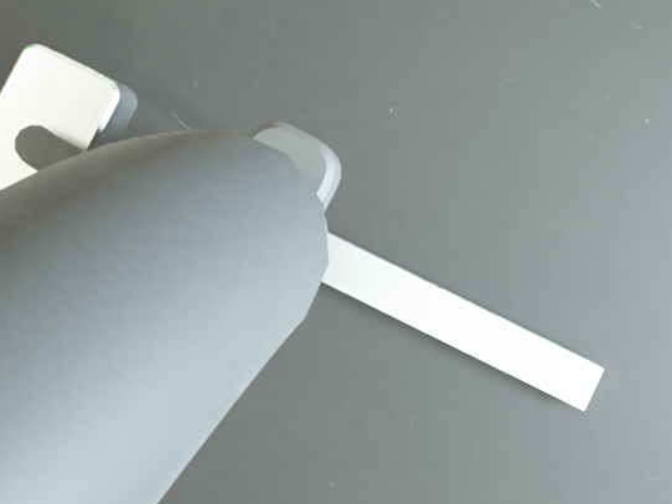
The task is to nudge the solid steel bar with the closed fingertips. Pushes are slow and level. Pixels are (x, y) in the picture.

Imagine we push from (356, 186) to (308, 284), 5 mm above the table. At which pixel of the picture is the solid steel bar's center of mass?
(454, 319)

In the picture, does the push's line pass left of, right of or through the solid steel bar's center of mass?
Left of it

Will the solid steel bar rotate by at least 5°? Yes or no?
Yes
